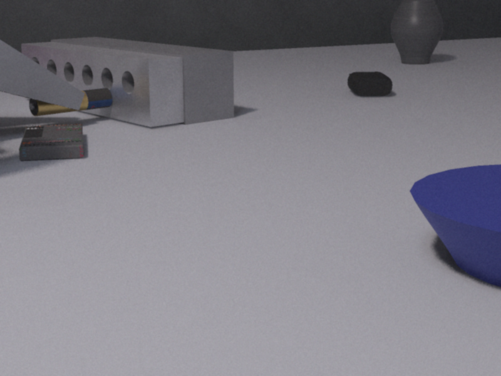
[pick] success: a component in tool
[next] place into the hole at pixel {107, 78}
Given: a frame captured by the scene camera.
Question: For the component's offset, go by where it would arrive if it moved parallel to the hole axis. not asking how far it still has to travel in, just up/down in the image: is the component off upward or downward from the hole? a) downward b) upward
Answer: a

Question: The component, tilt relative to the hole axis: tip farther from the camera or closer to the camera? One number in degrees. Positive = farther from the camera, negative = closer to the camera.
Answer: 0

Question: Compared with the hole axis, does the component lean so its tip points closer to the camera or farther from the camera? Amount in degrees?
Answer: 0°

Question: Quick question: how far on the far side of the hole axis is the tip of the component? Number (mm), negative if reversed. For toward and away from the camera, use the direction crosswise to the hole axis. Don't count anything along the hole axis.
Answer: 1.4

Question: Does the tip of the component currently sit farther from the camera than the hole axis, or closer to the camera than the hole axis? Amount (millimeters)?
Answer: Farther, 1.4 mm

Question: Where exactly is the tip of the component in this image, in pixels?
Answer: (107, 97)

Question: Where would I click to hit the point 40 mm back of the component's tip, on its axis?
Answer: (40, 105)

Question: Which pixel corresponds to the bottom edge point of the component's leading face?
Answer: (108, 106)

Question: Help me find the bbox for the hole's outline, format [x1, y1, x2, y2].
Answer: [101, 67, 113, 90]

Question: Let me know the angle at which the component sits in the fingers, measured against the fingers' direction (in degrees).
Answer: 25°

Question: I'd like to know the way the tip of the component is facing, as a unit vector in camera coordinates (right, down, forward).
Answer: [0.76, -0.17, 0.63]

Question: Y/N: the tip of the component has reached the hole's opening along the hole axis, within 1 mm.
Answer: Yes

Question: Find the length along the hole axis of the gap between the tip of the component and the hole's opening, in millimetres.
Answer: 0.2 mm

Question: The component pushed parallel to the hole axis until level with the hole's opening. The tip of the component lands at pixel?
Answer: (108, 97)

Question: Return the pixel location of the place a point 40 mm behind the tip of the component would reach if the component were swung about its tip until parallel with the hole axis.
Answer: (40, 105)
